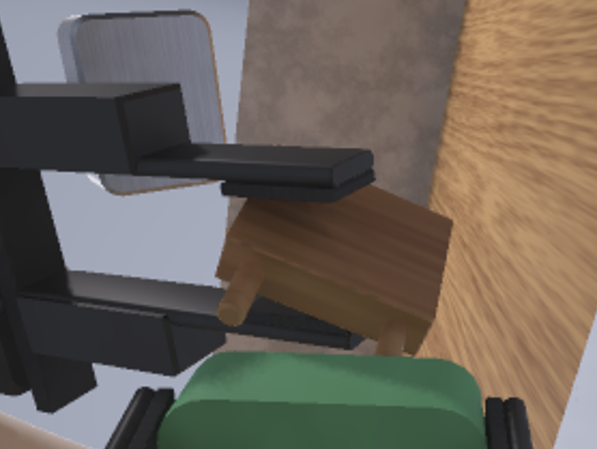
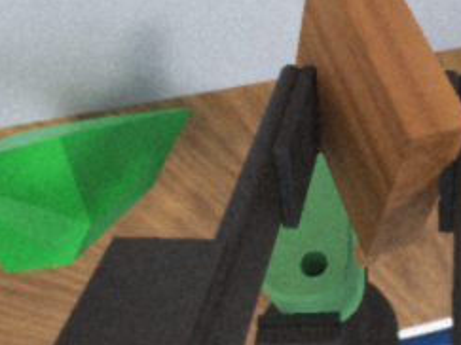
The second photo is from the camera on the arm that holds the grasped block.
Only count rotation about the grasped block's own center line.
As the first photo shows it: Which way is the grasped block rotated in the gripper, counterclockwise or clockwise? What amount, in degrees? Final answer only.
Clockwise, 27°

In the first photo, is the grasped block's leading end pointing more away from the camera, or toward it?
Toward

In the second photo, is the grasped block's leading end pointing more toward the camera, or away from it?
Away
